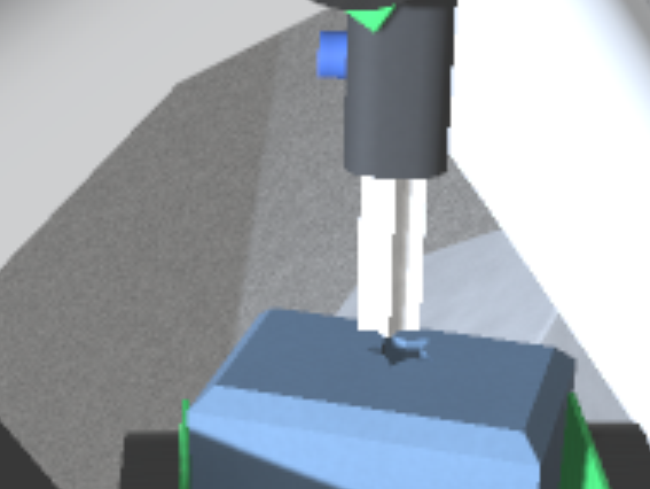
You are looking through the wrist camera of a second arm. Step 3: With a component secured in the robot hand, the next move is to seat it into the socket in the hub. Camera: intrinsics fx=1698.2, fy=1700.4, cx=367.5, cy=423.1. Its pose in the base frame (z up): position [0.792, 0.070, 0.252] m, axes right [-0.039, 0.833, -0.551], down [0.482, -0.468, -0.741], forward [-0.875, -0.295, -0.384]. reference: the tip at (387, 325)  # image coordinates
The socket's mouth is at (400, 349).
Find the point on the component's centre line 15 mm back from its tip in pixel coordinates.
(394, 150)
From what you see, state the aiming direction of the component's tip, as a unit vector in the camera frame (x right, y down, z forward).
[-0.03, 0.87, 0.48]
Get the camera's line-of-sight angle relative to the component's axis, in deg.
64°
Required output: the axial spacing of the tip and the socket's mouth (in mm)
5.6 mm
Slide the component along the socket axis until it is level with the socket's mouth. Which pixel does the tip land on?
(385, 385)
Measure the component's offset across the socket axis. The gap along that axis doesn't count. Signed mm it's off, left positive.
1.2 mm
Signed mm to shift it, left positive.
-1.2 mm
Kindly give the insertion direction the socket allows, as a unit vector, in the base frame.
[0.00, -0.58, -0.82]
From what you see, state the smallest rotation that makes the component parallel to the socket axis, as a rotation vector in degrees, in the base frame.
[0, 0, 0]
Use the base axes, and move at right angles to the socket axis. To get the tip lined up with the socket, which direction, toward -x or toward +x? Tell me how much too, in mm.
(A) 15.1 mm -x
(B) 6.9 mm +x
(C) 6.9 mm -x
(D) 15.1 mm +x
C
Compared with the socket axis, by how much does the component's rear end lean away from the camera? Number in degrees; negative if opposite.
0
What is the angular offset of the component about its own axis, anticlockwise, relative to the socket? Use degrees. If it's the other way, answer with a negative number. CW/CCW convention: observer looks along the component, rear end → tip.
15
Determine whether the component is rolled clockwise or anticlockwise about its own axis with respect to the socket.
anticlockwise
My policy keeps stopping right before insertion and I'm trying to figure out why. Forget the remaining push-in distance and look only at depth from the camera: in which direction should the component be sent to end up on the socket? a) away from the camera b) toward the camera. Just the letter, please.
a
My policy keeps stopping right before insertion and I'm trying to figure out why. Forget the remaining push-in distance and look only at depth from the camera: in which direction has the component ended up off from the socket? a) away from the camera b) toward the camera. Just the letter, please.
b
